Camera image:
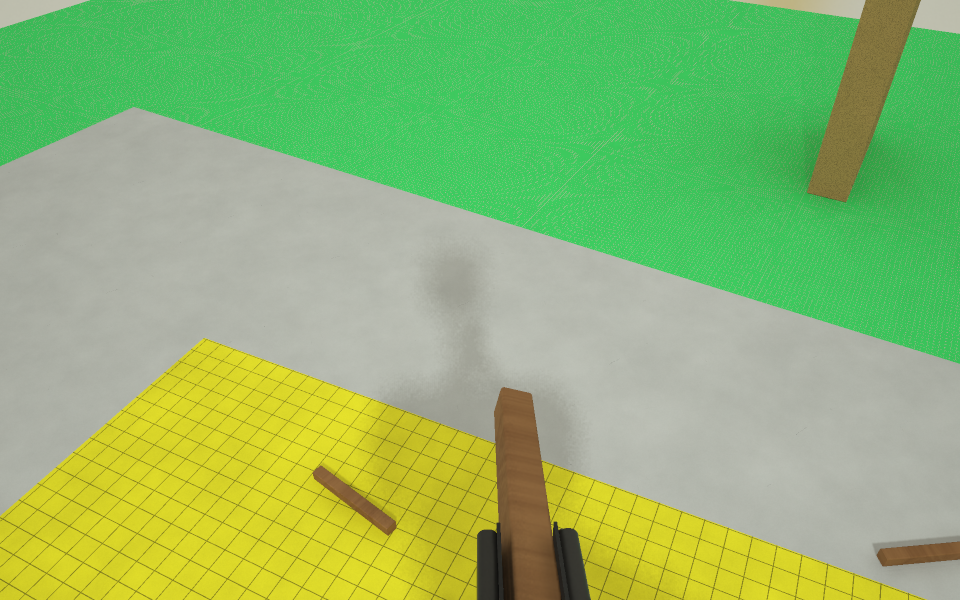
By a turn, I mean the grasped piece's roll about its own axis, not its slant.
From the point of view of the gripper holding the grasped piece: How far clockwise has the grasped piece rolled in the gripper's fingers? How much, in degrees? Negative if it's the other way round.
15.3

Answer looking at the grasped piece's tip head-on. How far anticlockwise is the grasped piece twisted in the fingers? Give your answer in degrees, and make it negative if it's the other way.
15.3
